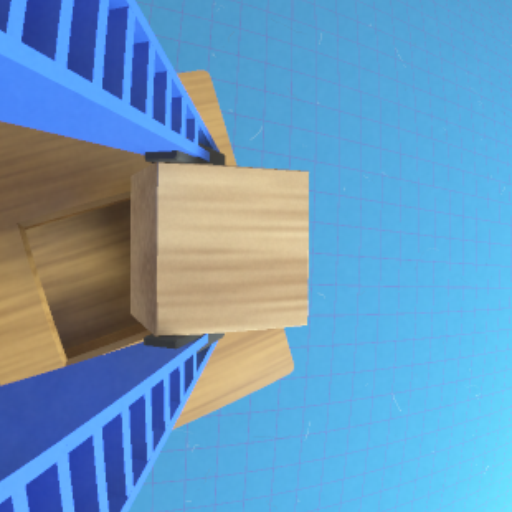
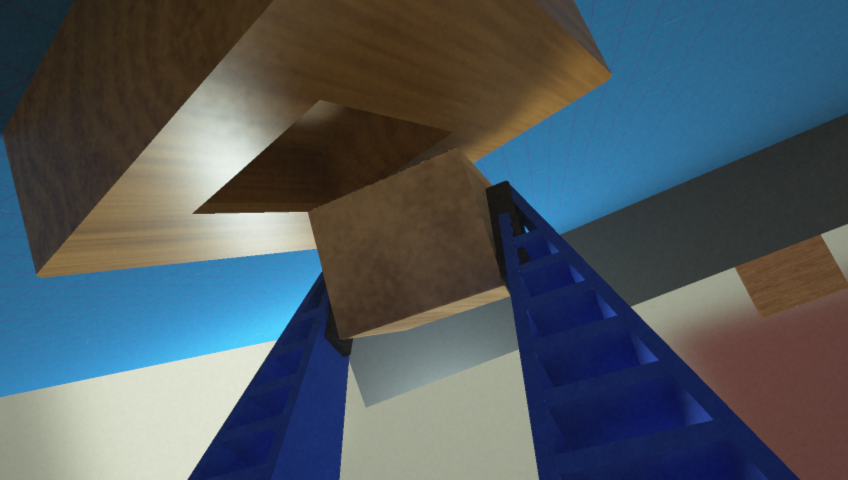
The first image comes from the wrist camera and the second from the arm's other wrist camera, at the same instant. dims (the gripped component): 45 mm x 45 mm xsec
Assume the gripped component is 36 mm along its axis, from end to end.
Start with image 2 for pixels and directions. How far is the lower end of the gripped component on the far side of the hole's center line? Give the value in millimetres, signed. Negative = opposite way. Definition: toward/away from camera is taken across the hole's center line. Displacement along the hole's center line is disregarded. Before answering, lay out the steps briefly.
Image 2: leading end at [410, 197], hole at [330, 170]
Image 1: leading end at [195, 245], hole at [109, 274]
Let g be the gap along the axis, d the offset away from image 2's camera, and s the offset to the right in image 2
s ≈ 18.1 mm
In image 2 it looks 15.4 mm out along the axis: 0.93 g + 0.37 d - 0.03 s = 15.4
In image 1 it looks 27.7 mm out along the axis: 0.21 g + 0.96 d + 0.21 s = 27.7
Solving: g = 7.9 mm, d = 23.2 mm
So: 23.2
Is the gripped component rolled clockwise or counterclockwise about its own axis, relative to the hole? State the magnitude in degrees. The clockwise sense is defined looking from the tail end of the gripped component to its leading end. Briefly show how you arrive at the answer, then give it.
Across its leading end, its midline runs from [347, 223] to [478, 169]
Matched to the hole, that would run from [359, 225] to [469, 164]
So it's rolled about 17° clockwise
So: 17° clockwise
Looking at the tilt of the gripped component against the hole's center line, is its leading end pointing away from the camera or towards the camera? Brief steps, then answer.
If it were straight, the gripped component would be seen about 74° from end-on
It's seen about 72° from end-on
Its tail end leans 74 - 72 = 2° towards the camera, so its leading end points away from the camera
So: Away
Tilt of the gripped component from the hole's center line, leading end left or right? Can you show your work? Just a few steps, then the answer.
Leading end at [410, 197]
30 mm back along its center line: [438, 291]
If it were straight, that would be at [447, 288]
The difference has a component of 8.9 px left
At about 3.41 px/mm, that's 8.9 / 3.41 = 2.6 mm
Its tail end leans asin(2.6 / 30) = 5° that way, so its leading end points right
So: Right
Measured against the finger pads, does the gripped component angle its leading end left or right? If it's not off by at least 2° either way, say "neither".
neither
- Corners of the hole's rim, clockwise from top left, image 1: [24, 227], [152, 190], [190, 315], [67, 360]
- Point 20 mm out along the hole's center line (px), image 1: [123, 275]
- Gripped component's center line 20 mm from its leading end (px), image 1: [216, 247]
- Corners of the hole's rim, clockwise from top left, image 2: [203, 210], [321, 107], [444, 135], [335, 208]
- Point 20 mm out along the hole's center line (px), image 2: [356, 241]
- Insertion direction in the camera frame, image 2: [-0.37, -0.91, 0.18]
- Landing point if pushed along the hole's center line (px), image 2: [400, 174]
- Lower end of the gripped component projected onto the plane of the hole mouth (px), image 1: [187, 245]
